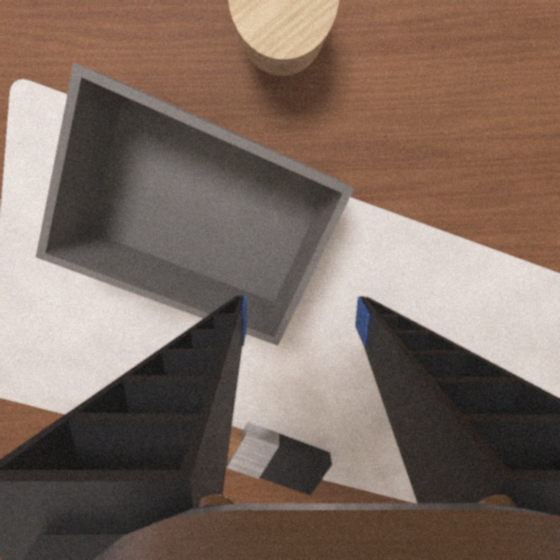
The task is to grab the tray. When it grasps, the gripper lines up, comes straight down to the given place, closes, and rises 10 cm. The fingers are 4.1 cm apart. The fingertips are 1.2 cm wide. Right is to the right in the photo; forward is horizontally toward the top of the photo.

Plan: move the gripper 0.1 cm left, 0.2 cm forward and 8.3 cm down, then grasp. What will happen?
It's held firmly, and lifts cleanly.

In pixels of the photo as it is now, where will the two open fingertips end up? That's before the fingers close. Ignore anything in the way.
[255, 246] and [325, 246]

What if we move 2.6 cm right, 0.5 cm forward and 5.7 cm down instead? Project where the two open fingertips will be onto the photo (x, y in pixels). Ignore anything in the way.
[306, 254] and [384, 255]

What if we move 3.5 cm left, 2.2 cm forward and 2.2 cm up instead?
[119, 276] and [258, 277]

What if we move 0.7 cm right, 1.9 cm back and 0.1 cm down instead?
[265, 354] and [368, 354]

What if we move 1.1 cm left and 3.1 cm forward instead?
[212, 228] and [331, 229]

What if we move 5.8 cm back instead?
[251, 432] and [346, 432]

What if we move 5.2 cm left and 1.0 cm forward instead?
[102, 285] and [215, 286]

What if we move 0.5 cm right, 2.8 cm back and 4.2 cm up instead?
[256, 458] and [396, 459]

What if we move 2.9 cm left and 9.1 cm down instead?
[210, 246] and [277, 246]
